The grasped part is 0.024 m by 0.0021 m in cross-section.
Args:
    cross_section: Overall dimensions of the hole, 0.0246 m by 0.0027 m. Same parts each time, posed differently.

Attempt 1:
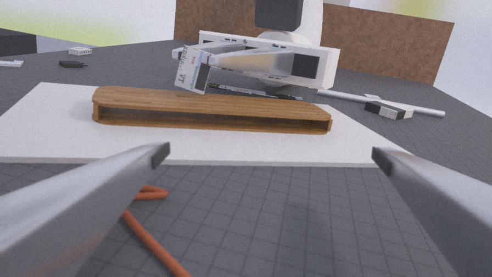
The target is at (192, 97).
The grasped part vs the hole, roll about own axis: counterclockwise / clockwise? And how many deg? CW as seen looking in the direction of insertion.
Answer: 24° clockwise
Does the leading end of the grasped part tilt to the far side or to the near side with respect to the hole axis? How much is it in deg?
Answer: 0°
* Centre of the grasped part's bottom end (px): (188, 89)
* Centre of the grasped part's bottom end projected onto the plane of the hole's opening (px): (188, 99)

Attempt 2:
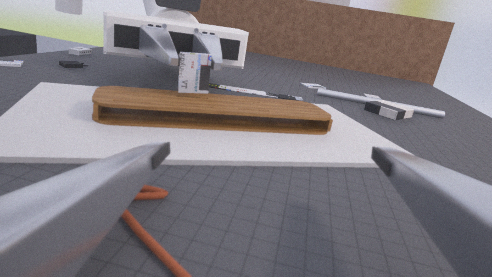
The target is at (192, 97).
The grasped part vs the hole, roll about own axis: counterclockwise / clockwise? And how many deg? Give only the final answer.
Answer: 0°
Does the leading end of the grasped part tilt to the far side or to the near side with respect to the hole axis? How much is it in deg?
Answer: 7° to the far side
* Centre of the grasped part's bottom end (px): (193, 92)
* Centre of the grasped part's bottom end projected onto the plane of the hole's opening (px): (192, 97)

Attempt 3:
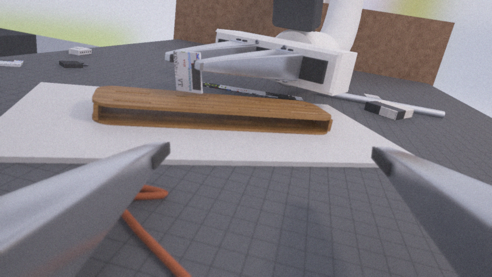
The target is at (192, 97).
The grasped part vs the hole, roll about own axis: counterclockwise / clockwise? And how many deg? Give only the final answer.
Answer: 41° clockwise
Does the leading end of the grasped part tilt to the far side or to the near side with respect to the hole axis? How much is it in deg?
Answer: 2° to the far side
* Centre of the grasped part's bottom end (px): (189, 91)
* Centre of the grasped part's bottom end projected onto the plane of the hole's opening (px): (189, 96)
